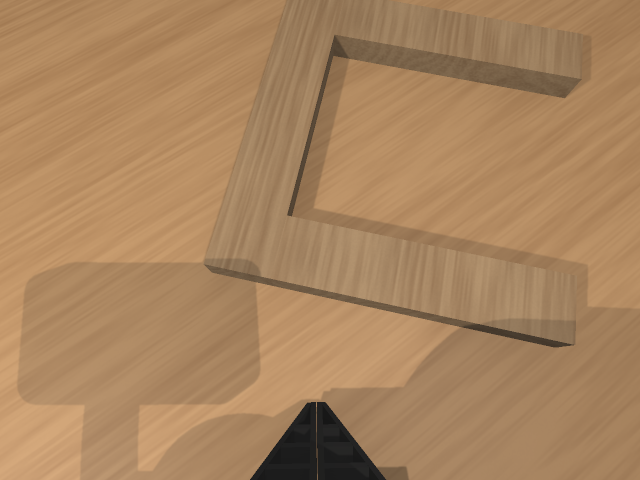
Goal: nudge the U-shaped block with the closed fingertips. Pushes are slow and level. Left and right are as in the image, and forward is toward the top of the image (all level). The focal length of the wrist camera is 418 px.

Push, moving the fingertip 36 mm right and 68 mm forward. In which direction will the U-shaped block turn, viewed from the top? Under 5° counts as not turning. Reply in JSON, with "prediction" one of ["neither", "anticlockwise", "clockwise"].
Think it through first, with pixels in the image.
The push goes from [316, 410] to [401, 234].
In the image, it goes mostly up.
The center of mass is at [377, 139].
The push's line passes right of the center of mass.
Pushing up, right of the center of mass, turns it counterclockwise.
Answer: {"prediction": "anticlockwise"}

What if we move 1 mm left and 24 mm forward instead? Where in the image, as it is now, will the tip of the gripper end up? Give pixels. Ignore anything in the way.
[314, 343]
